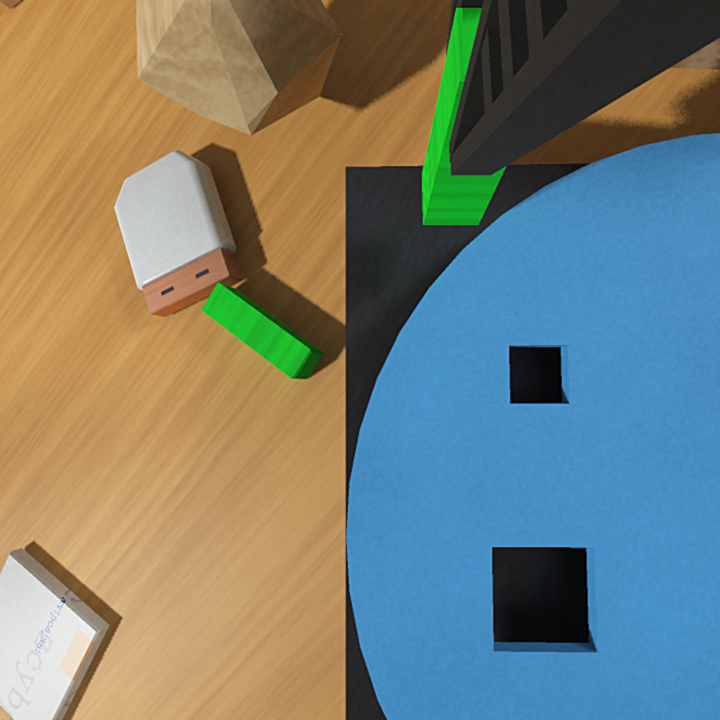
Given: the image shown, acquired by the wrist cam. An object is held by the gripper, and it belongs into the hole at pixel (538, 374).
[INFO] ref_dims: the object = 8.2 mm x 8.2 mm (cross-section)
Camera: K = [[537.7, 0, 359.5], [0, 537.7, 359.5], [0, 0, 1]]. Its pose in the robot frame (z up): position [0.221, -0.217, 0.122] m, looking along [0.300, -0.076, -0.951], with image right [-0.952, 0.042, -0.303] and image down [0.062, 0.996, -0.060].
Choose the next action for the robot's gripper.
Tilt the object's back end 8 degrees down in the image, pivoting on its leading end. Move the object 13 mm right and 26 mm down in the image. Then slide it straight in.
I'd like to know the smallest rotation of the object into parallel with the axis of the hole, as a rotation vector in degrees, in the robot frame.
[-8, 2, -2]
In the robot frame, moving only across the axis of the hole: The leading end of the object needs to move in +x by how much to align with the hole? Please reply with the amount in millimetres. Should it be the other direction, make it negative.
-11
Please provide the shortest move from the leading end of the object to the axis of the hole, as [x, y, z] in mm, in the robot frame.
[-11.4, 26.6, -3.6]
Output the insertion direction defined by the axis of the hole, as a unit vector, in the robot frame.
[0.28, -0.01, -0.96]
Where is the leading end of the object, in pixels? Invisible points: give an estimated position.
(449, 201)
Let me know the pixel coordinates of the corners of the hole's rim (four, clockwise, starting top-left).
(508, 345), (567, 345), (569, 403), (510, 403)
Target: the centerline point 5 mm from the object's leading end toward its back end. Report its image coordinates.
(455, 183)
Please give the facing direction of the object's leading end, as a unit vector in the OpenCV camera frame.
[0.00, 0.21, 0.98]
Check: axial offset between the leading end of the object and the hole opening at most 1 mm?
yes
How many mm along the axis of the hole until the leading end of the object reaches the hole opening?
1 mm
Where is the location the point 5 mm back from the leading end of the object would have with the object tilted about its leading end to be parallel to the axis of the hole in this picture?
(454, 188)
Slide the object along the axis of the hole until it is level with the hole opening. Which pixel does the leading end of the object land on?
(448, 203)
